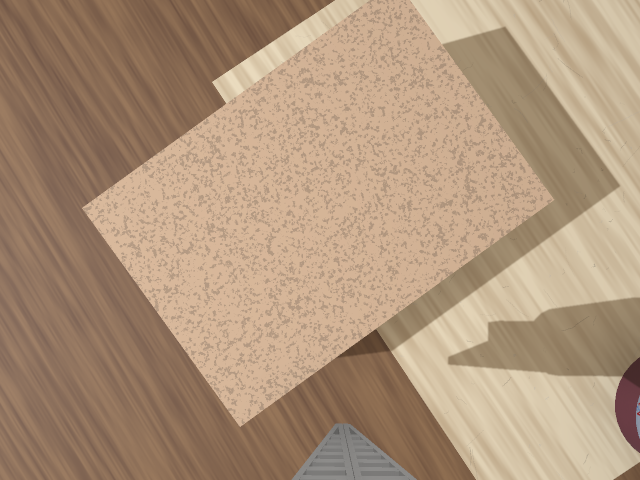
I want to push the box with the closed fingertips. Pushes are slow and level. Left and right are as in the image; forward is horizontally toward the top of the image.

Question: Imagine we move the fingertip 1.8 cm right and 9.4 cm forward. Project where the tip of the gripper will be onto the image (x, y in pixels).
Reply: (386, 195)

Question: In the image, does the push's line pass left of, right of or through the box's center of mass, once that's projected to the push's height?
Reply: Right of it

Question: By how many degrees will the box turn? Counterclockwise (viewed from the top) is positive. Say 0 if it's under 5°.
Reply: 21

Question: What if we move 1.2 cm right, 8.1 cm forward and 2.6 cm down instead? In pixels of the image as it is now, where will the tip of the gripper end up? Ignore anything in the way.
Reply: (365, 229)

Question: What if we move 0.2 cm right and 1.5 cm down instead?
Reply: (345, 412)
